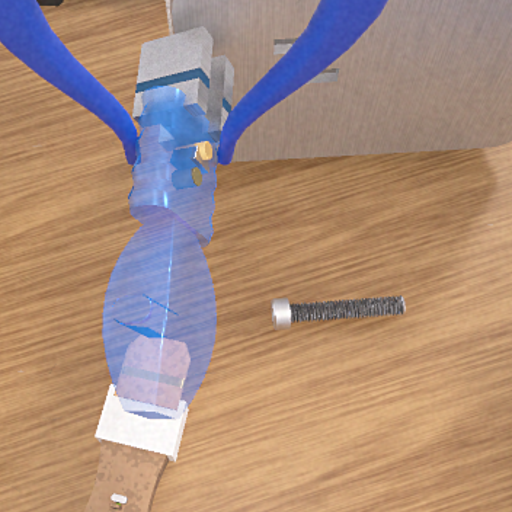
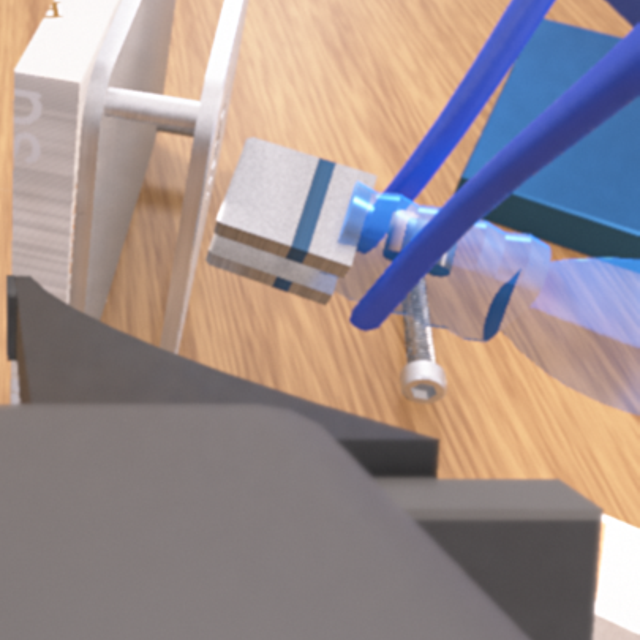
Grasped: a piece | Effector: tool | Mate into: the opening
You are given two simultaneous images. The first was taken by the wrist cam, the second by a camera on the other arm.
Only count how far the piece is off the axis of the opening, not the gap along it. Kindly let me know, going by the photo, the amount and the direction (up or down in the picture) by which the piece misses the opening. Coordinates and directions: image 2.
Down, 10.3 mm
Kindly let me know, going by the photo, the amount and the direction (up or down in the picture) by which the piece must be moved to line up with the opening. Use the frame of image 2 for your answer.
Up, 10.3 mm
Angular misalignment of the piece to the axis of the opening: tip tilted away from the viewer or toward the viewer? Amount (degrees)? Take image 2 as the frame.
2° away
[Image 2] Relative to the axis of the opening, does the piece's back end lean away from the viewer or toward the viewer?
Toward
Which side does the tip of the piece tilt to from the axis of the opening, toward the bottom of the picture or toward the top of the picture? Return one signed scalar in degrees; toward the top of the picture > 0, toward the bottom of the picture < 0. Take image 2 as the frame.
+8
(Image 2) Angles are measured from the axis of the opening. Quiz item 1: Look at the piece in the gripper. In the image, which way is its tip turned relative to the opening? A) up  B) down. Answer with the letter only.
A
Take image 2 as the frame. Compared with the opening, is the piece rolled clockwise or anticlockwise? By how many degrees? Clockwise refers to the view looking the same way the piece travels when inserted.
24° anticlockwise
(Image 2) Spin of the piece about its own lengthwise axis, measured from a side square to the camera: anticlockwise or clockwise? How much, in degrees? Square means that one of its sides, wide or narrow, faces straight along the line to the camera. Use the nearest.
28° clockwise
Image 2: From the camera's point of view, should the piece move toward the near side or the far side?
Toward the far side.
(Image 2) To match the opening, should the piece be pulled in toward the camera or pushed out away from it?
Pushed out
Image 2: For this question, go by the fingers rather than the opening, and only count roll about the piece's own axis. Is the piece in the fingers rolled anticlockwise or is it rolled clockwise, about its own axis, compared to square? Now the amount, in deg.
28° anticlockwise
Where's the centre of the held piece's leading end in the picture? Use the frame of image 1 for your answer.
(189, 54)
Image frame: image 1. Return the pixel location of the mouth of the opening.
(307, 61)
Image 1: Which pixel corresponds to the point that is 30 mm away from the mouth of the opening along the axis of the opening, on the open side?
(318, 154)
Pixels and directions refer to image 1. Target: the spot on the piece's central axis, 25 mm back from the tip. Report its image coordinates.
(180, 139)
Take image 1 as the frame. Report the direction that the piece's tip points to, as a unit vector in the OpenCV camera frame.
[0.09, -0.93, 0.35]
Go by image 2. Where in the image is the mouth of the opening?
(216, 145)
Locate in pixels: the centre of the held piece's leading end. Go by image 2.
(225, 201)
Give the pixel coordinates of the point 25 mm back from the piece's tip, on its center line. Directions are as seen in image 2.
(368, 248)
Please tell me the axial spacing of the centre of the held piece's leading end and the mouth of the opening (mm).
3.8
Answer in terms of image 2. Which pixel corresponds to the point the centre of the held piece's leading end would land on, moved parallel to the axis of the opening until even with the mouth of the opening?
(203, 197)
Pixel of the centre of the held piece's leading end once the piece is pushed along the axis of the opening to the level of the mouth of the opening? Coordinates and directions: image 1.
(188, 42)
